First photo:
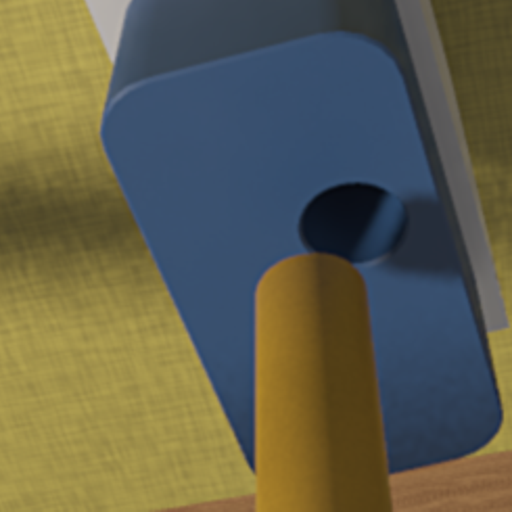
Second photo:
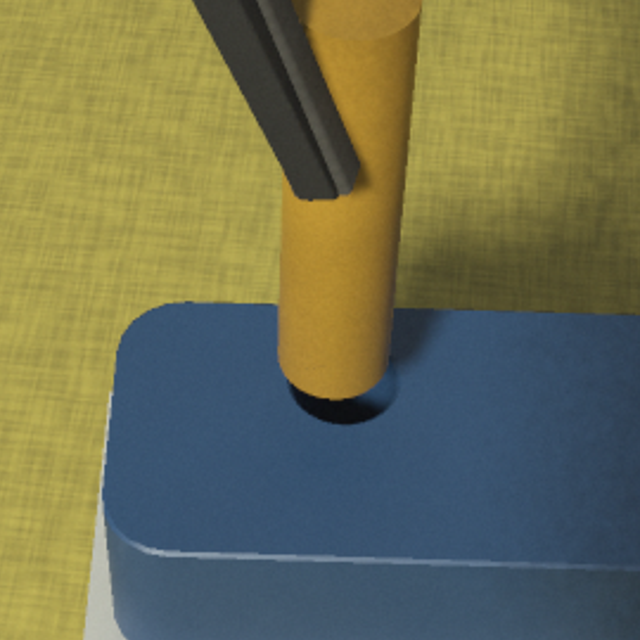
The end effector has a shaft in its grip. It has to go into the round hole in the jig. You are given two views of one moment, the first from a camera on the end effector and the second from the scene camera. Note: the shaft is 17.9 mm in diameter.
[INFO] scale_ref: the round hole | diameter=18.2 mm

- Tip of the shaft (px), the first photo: (311, 296)
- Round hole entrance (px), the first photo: (354, 226)
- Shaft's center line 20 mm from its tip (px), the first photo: (317, 395)
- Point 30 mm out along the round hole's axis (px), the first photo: (365, 359)
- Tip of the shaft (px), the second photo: (333, 353)
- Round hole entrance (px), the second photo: (344, 377)
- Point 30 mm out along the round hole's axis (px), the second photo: (350, 265)
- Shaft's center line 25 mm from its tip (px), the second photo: (339, 252)
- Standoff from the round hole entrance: 17 mm
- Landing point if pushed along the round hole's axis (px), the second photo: (330, 413)
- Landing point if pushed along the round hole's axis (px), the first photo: (309, 227)
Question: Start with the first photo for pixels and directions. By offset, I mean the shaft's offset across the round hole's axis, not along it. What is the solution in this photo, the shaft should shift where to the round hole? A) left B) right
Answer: B
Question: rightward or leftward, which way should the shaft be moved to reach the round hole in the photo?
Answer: rightward
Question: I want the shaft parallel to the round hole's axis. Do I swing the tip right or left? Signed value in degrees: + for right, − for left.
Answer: 1
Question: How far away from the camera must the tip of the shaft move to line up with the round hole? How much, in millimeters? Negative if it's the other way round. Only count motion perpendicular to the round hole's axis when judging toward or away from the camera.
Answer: 1
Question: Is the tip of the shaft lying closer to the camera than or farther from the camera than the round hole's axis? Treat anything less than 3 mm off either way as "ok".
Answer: ok
